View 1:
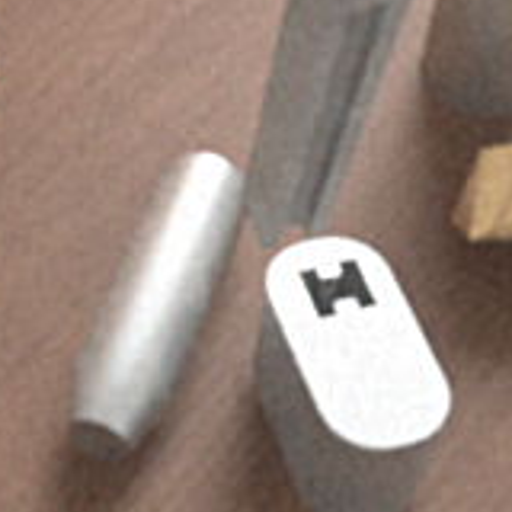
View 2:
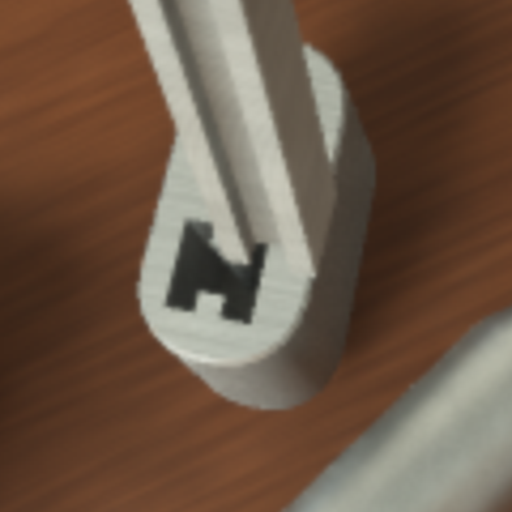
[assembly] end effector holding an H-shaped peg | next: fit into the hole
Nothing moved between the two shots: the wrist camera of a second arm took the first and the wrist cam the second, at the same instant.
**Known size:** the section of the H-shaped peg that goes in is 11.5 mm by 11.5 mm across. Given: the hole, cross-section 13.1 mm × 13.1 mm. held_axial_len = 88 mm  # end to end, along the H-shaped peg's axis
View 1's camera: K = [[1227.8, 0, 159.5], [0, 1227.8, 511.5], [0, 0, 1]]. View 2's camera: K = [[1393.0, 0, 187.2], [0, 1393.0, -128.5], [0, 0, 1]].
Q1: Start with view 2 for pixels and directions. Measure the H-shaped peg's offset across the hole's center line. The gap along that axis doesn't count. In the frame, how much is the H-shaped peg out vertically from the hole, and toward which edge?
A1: 3 mm, toward the bottom edge
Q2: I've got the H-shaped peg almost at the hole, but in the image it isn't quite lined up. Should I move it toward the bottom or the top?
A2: top
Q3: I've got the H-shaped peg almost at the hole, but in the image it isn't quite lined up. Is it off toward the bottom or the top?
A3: bottom
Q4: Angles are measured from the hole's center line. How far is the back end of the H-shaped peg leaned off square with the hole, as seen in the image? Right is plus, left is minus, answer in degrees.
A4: 3.4°
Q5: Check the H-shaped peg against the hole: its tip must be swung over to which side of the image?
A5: Right
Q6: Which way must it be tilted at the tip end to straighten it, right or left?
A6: right
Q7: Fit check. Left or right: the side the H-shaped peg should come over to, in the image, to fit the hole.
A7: Left
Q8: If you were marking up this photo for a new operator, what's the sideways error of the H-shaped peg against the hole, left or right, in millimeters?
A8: Right, 15 mm
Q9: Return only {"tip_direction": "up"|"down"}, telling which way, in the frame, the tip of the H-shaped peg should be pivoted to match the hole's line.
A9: {"tip_direction": "up"}
